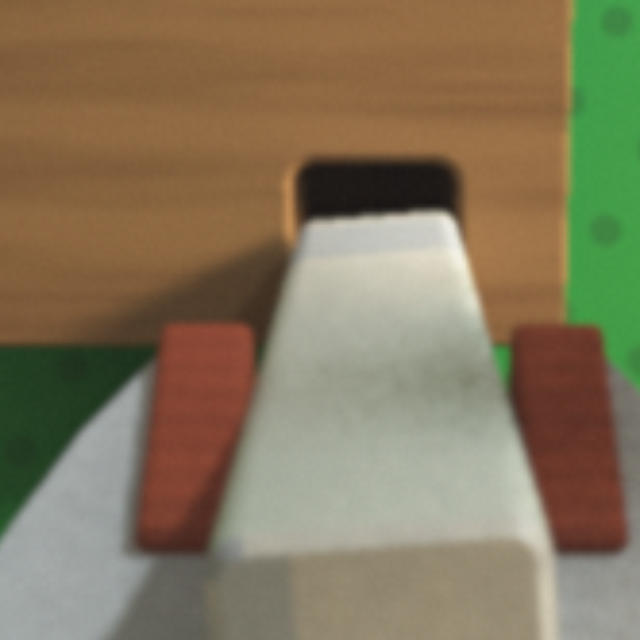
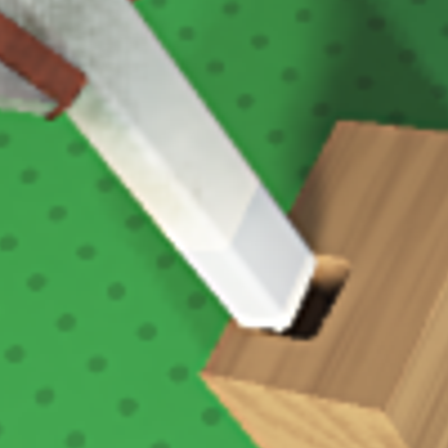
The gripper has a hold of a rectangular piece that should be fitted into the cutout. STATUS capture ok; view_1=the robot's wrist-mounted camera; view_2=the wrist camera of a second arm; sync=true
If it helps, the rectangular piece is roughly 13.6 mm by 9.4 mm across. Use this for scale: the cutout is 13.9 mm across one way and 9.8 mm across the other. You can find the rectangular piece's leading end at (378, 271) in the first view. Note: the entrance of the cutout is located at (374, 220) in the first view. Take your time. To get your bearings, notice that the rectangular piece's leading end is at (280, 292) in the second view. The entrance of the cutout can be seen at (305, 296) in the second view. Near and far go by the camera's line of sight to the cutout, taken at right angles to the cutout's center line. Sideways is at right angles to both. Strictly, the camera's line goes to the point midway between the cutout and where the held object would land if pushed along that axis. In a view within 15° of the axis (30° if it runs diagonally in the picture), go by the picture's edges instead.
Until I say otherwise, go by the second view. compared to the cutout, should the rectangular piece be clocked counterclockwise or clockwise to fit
clockwise
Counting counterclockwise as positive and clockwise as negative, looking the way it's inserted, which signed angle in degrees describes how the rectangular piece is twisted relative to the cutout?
4°
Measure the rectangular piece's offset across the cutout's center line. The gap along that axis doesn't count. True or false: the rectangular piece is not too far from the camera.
False
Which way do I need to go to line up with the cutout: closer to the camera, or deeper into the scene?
Closer to the camera.
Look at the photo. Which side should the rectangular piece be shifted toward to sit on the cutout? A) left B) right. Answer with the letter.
B
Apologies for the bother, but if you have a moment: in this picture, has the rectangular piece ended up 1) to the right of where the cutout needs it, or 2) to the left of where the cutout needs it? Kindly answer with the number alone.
2
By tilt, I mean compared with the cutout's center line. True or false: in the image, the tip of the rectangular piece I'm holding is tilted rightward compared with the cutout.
True
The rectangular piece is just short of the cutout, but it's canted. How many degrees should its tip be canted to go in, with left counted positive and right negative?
+2°
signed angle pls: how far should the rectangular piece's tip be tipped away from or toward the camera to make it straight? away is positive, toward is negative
+2°
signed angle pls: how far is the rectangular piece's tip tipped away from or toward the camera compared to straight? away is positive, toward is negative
-2°
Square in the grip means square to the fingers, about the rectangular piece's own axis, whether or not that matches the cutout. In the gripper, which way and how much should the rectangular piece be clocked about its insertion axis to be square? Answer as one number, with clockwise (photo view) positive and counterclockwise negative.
4°
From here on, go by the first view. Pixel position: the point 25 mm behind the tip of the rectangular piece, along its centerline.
(379, 328)
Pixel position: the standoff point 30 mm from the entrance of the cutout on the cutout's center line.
(372, 259)
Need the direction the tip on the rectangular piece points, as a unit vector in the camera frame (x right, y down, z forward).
[0.00, -0.27, 0.96]
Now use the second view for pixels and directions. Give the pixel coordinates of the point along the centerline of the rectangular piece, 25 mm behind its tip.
(201, 191)
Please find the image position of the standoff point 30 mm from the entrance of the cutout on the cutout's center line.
(220, 172)
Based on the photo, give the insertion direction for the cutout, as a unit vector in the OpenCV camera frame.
[0.30, 0.56, 0.77]
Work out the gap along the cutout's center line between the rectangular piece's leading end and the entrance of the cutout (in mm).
0.3
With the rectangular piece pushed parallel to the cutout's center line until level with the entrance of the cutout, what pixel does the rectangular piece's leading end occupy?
(281, 293)
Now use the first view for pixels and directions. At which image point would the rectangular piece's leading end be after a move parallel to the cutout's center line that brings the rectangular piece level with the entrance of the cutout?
(378, 270)
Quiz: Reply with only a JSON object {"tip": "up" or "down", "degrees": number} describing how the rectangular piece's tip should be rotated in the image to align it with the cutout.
{"tip": "down", "degrees": 3}
